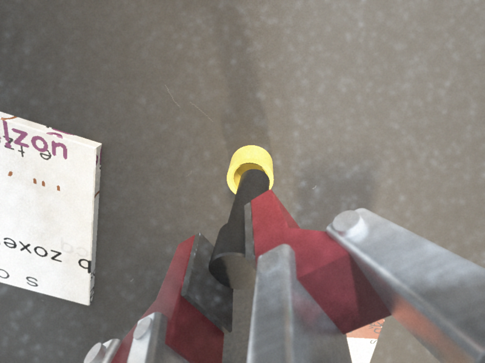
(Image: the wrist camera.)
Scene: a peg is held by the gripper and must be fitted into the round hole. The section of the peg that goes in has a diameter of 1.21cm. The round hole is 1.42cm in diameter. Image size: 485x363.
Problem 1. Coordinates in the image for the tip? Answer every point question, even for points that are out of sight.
[255, 180]
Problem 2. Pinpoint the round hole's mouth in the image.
[250, 179]
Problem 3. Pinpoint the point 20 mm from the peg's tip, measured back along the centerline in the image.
[248, 213]
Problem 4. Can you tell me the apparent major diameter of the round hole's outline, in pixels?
34
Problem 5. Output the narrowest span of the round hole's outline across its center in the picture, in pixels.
29
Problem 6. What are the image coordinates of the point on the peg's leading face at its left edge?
[242, 178]
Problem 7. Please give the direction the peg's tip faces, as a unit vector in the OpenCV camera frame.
[0.16, -0.56, 0.82]
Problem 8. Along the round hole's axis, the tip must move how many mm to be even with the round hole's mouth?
4 mm
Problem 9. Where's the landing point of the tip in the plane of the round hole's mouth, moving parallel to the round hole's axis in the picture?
[255, 175]
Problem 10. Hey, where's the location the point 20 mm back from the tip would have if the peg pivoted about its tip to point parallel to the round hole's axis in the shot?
[253, 209]
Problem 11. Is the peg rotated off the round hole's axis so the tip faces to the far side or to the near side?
Near side
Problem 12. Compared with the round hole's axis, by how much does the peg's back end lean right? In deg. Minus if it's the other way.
-4
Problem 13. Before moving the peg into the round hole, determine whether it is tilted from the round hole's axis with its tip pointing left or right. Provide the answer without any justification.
Right
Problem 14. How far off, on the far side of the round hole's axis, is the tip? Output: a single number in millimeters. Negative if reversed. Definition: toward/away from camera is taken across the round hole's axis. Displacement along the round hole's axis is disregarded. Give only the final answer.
-2
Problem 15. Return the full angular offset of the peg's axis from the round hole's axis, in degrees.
7
